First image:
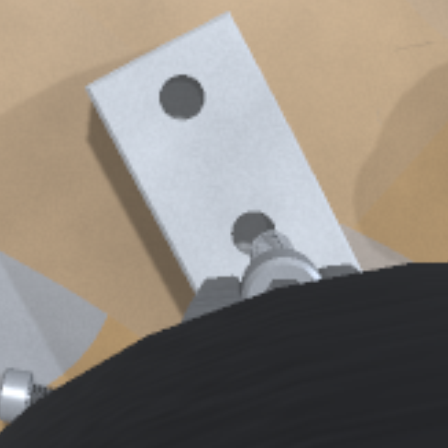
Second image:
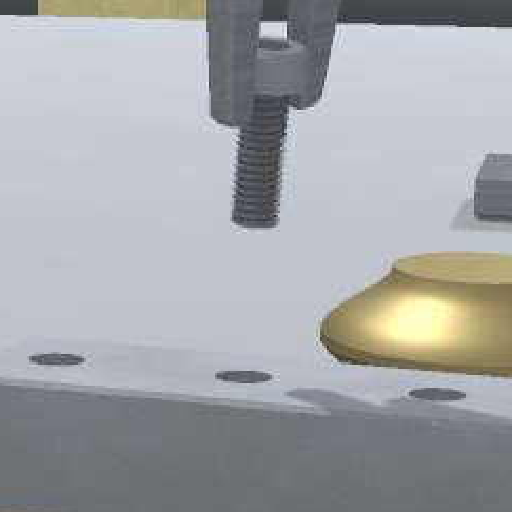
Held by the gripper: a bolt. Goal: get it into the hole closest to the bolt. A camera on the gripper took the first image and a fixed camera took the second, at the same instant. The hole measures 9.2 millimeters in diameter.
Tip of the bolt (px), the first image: [271, 252]
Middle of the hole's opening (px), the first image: [253, 233]
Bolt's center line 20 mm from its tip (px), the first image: [279, 283]
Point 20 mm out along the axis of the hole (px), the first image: [266, 243]
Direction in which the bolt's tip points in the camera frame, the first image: [-0.02, -0.30, 0.95]
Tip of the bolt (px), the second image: [254, 221]
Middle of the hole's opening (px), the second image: [244, 376]
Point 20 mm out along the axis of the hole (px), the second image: [247, 252]
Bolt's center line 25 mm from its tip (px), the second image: [267, 68]
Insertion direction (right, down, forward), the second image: [-0.03, 0.99, 0.15]
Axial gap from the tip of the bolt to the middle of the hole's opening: 25.1 mm
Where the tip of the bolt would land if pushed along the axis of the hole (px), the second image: [249, 377]
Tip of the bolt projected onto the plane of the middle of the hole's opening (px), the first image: [255, 238]
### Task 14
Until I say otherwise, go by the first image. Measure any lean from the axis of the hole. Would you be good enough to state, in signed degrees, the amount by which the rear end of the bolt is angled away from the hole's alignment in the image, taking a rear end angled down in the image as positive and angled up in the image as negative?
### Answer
+7°
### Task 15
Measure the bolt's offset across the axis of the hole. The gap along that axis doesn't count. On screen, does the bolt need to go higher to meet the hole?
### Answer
Yes
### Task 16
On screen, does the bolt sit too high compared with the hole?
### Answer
No
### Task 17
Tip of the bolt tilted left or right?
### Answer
Right
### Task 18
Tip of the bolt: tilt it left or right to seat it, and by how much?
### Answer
Left by 4°
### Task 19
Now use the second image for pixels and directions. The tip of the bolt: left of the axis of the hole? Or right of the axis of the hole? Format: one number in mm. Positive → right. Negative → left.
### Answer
0.9
